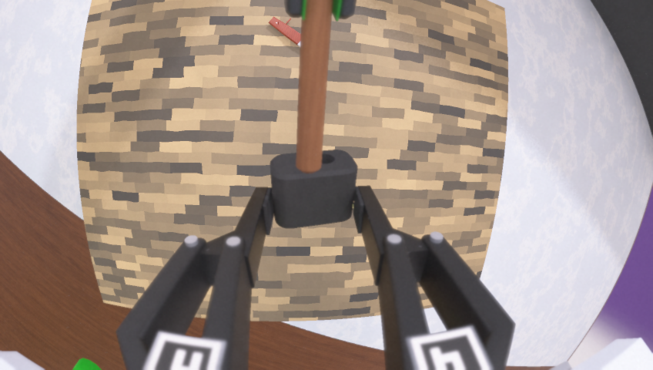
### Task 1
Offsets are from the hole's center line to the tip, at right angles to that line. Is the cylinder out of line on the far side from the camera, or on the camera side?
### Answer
On the camera side, 28 mm.
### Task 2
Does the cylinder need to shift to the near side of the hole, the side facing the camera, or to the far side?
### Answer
far
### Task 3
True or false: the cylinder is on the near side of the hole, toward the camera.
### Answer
True
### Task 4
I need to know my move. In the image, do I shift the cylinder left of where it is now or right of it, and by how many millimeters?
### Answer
Right of it, 6 mm
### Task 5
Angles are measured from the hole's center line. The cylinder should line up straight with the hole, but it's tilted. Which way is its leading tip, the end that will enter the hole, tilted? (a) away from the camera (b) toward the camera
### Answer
b
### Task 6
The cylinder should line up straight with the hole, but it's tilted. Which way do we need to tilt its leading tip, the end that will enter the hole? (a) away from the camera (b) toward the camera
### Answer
a
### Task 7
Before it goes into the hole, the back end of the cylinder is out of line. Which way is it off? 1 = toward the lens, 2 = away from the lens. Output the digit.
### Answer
2
